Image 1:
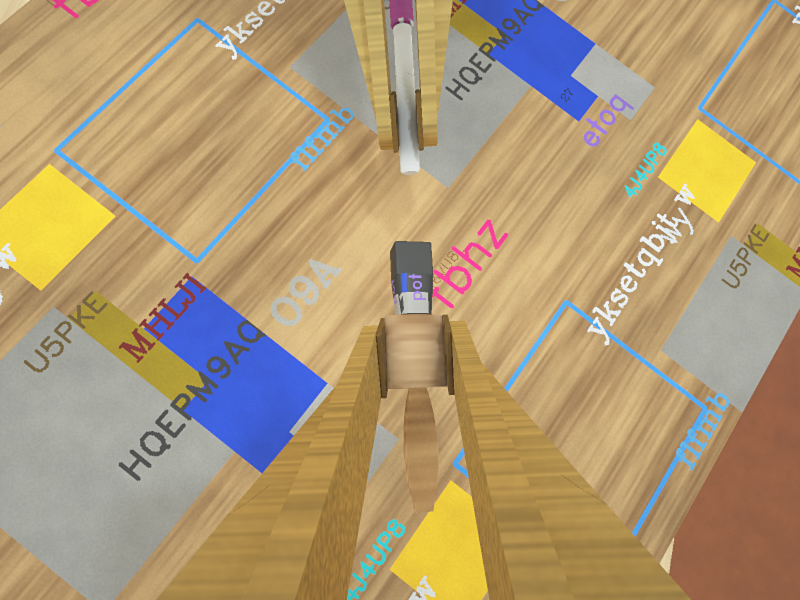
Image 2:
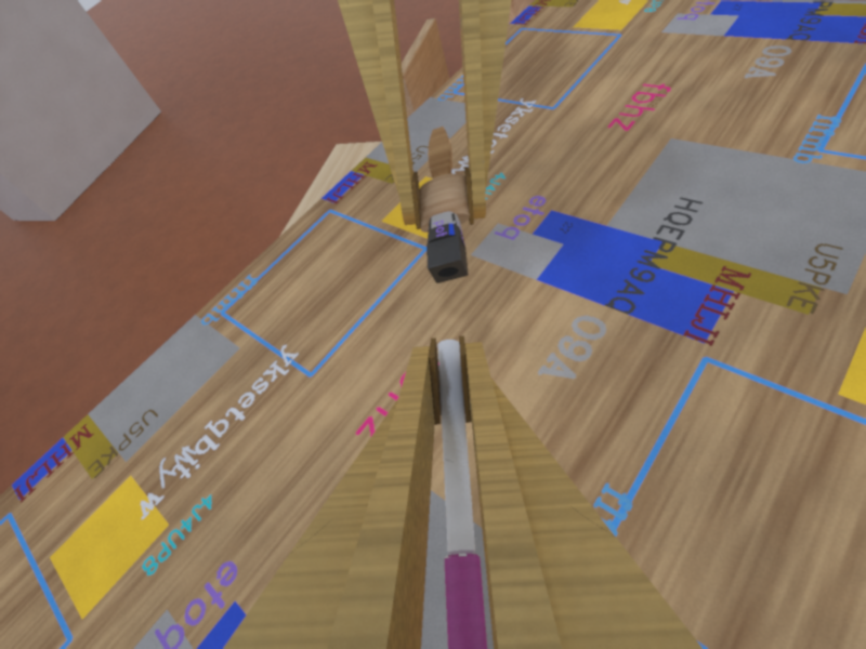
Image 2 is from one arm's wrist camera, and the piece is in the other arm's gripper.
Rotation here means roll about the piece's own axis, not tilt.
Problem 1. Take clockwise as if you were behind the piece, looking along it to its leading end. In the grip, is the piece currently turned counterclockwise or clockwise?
Clockwise
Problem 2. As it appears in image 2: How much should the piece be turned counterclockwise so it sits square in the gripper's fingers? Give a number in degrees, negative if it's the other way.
-15.3
